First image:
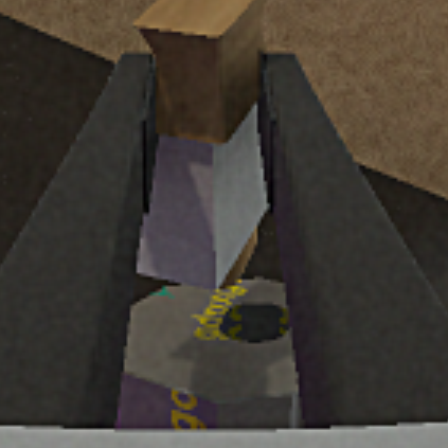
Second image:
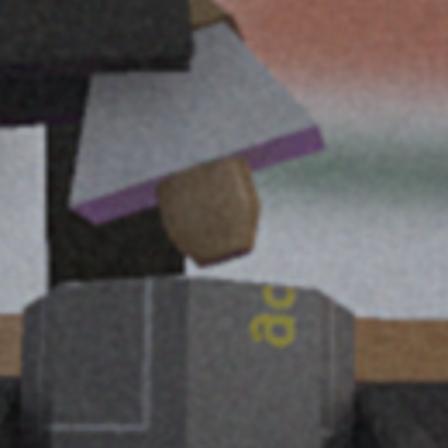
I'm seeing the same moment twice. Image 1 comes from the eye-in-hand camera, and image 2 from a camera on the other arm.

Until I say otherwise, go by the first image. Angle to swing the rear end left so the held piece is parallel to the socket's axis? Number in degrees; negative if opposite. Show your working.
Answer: Leading end at (223, 273)
50 mm back along its center line: (210, 27)
If it were straight, that would be at (224, 3)
The difference has a component of 11.8 px left
At about 6.01 px/mm, that's 11.8 / 6.01 = 2.0 mm
Its rear end leans asin(2.0 / 50) = 2° that way, so its leading end points right
Answer: -2
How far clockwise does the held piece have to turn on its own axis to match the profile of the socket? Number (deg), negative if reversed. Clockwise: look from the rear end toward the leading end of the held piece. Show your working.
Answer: Across its leading end, its midline runs from (206, 269) to (240, 276)
Matched to the socket, that would run from (205, 271) to (241, 274)
So it's rolled about 12° clockwise
Answer: -12
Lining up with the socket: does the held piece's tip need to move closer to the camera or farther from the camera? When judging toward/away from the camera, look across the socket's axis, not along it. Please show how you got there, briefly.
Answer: The first image: leading end at (223, 273), socket at (255, 321)
The second image: leading end at (225, 258), socket at (217, 306)
Let g be the gap along the axis, d the offset away from the first image's camera, and s the offset to the right in the first image
s ≈ -6.1 mm
In the first image it looks 8.9 mm out along the axis: 0.9 g + 0.43 d + 0.01 s = 8.9
In the second image it looks 1.1 mm across the axis (right is positive): 0.99 d + 0.17 s = 1.1
Solving: g = 8.9 mm, d = 2.2 mm
Answer: Closer
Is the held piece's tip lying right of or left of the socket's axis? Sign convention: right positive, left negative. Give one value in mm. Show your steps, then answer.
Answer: Leading end at (223, 273), socket at (255, 321)
Gap along the axis ≈ 8.9 mm
Pushed straight in, it lands at (223, 316)
Its miss has a component of 32.7 px left
Scale that way ≈ 5.39 px/mm
Offset = 32.7 / 5.39 = 6.1 mm
Answer: -6.1
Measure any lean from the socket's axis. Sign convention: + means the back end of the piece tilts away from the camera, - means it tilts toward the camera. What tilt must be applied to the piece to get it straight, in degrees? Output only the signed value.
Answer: +16
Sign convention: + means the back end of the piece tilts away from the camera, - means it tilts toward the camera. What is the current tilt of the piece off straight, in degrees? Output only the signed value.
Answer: -16
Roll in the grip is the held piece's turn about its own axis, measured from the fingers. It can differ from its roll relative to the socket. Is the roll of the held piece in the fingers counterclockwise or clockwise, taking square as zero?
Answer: Clockwise
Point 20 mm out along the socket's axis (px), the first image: (257, 221)
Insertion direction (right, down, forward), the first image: [0.00, 0.99, 0.12]
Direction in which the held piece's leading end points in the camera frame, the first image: [0.05, 0.92, 0.39]
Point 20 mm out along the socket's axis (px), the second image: (219, 181)
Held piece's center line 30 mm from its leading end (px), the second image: (175, 90)
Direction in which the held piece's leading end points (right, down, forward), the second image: [0.27, 0.95, -0.13]
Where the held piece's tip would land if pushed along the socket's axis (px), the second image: (224, 313)
